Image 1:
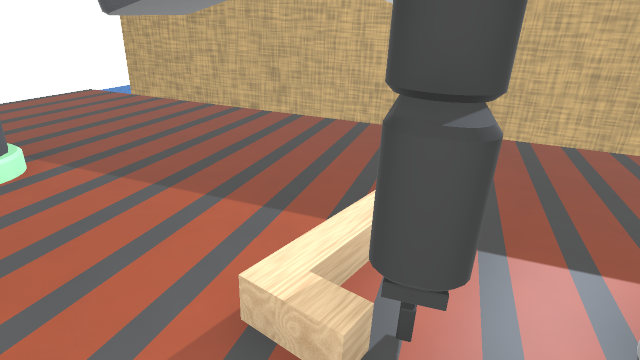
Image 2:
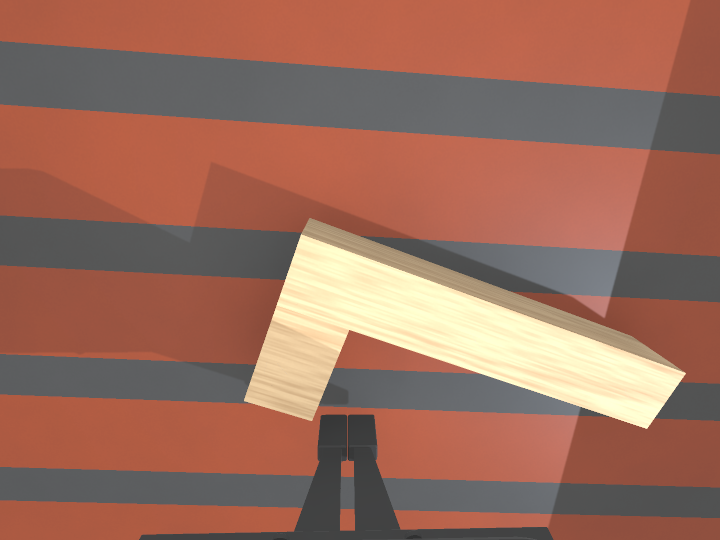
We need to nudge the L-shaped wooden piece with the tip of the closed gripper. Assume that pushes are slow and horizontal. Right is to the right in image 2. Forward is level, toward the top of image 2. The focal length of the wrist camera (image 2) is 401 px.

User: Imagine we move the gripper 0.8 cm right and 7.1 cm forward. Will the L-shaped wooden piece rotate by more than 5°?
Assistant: Yes.

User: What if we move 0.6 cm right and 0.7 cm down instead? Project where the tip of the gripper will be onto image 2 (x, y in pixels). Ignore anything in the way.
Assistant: (362, 410)

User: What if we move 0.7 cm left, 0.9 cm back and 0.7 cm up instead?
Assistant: (330, 450)

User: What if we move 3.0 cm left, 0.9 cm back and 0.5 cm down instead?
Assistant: (278, 433)
